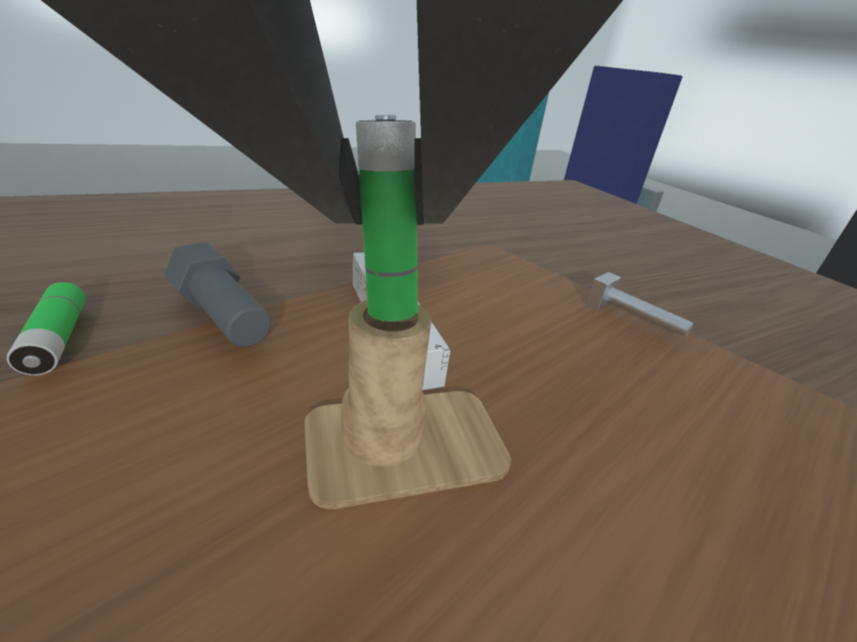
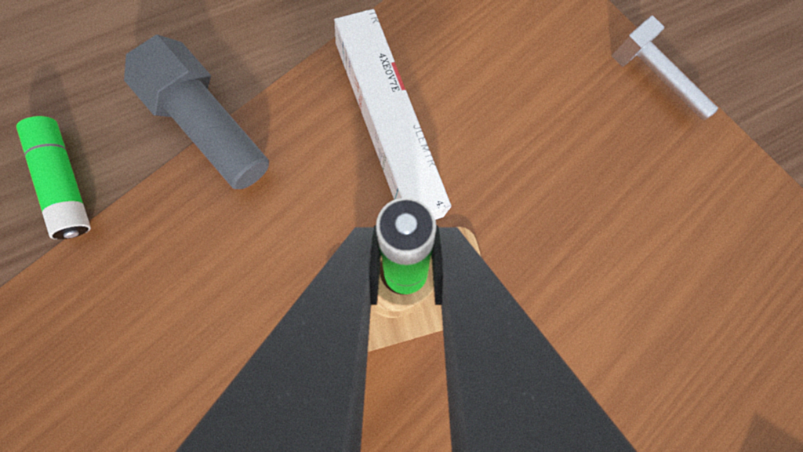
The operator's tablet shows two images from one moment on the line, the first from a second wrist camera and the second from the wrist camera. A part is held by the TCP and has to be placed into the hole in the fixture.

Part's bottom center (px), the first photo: [393, 311]
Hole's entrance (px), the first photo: [390, 316]
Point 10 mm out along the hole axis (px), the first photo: [392, 285]
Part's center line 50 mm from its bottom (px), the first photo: [385, 120]
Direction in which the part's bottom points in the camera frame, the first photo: [0.00, 0.90, 0.43]
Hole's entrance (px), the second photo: [403, 270]
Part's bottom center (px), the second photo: [406, 273]
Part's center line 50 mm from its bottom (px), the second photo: [406, 224]
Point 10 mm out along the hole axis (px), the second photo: [406, 266]
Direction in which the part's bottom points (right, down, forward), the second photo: [0.00, 0.32, 0.95]
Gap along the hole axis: 2.4 mm
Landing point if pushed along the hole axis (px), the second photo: [405, 274]
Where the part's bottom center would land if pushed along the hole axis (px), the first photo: [392, 318]
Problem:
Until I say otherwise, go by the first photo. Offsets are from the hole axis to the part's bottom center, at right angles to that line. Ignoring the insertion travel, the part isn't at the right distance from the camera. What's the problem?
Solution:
It's too close to the camera.
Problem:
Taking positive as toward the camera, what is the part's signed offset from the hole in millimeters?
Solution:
+1.2 mm
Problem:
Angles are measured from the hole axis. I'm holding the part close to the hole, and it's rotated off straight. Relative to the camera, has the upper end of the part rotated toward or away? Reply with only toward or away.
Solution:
away
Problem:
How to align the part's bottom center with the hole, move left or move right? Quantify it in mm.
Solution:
Left, 0.6 mm
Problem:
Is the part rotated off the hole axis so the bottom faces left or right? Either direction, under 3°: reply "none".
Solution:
Right
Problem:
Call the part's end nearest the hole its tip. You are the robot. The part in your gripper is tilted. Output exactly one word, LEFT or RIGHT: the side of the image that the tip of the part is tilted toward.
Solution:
RIGHT
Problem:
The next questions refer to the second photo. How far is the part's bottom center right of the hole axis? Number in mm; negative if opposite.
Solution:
0.6
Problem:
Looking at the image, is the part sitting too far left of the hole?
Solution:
No
